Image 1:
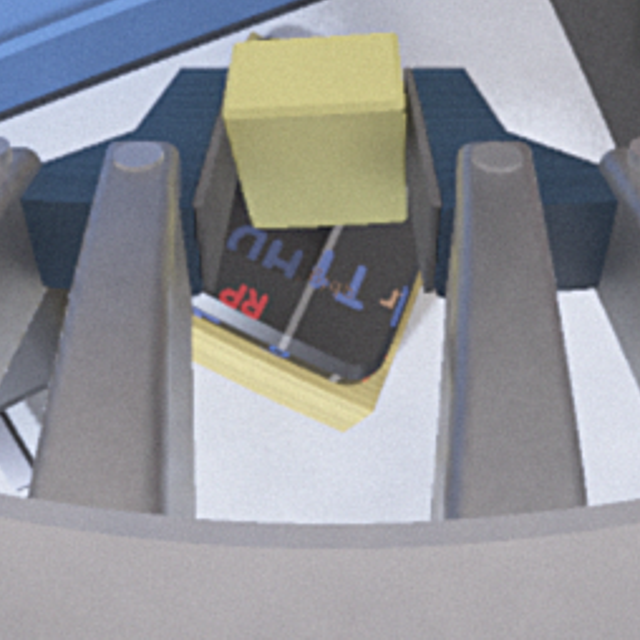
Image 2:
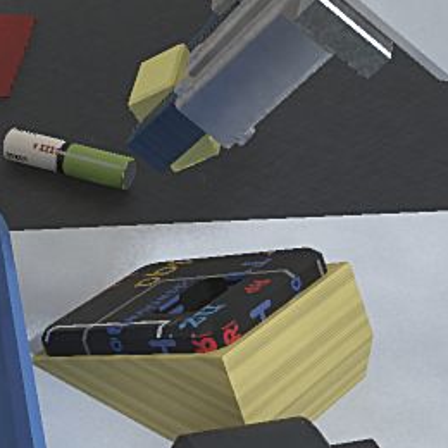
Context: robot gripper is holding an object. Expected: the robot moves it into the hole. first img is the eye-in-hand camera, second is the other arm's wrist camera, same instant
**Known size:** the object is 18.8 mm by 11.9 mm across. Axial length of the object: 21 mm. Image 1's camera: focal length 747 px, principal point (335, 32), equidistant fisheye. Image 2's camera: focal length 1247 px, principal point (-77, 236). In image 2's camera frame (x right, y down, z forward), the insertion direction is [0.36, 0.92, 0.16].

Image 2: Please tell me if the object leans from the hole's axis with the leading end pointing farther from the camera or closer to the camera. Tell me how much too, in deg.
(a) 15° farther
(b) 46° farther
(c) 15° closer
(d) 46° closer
a

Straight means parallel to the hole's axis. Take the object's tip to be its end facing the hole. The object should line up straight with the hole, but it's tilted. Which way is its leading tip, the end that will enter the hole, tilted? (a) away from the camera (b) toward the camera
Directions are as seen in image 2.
a

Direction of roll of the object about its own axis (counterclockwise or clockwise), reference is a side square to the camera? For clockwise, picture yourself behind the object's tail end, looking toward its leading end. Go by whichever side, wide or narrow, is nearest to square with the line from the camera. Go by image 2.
clockwise

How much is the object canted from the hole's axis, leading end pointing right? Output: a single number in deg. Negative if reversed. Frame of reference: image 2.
14

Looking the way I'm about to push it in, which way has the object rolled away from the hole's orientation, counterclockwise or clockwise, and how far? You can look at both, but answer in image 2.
Counterclockwise, 21°.

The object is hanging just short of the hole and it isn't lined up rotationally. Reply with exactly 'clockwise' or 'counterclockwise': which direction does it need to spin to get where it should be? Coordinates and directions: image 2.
clockwise

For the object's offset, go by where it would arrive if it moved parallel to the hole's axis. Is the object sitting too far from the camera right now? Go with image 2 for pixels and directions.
No

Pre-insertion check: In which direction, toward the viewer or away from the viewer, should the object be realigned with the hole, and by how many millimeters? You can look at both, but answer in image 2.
Away from the viewer, 2 mm

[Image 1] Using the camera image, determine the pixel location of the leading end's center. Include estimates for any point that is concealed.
(329, 189)

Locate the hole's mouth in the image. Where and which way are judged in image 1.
(265, 223)

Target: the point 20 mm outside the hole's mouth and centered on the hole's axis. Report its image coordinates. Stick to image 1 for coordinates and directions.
(288, 166)

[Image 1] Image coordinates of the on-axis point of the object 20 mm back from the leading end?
(314, 77)

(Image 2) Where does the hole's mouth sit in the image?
(199, 294)

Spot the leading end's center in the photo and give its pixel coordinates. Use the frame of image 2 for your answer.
(202, 142)

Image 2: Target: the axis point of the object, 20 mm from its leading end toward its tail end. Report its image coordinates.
(157, 75)

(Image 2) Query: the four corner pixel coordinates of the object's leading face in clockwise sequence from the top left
(188, 131), (226, 113), (218, 154), (177, 171)

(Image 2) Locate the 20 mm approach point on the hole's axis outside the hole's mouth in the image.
(172, 217)

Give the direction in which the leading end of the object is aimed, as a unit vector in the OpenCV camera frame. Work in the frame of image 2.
[0.59, 0.73, 0.35]

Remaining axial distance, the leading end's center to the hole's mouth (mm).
35 mm

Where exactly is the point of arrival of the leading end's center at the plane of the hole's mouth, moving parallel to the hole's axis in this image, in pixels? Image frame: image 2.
(250, 280)

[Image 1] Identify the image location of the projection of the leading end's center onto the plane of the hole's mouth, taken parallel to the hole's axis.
(278, 289)
